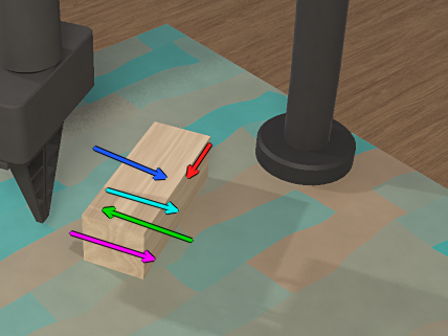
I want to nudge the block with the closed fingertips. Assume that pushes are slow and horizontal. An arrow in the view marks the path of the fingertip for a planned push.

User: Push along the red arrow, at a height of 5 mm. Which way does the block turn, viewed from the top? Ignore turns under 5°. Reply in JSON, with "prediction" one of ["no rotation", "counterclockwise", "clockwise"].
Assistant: {"prediction": "no rotation"}
